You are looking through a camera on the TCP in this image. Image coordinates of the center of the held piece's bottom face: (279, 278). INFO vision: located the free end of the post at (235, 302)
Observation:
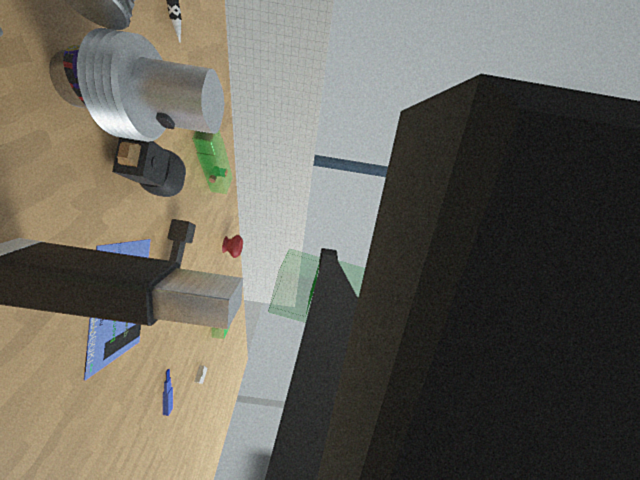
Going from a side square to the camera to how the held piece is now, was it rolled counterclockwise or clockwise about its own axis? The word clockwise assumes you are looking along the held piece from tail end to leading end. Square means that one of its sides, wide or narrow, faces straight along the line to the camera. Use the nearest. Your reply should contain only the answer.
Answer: Counterclockwise
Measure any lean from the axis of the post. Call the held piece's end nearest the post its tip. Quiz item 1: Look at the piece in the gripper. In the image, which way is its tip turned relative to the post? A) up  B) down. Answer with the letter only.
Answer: A
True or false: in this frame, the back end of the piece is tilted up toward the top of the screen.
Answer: False
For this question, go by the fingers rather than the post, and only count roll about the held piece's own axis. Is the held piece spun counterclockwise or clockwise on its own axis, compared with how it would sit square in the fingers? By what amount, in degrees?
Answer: 0°
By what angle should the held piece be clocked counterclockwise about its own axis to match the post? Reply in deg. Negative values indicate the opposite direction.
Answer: 0
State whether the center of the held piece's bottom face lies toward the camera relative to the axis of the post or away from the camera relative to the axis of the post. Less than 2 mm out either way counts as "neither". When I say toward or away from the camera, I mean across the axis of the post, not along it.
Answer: Toward
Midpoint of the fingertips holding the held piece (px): (323, 281)
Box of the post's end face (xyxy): [227, 276, 243, 330]
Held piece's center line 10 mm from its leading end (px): (302, 284)
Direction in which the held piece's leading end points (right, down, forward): [-0.96, -0.28, -0.03]
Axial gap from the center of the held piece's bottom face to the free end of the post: 0.0173 m
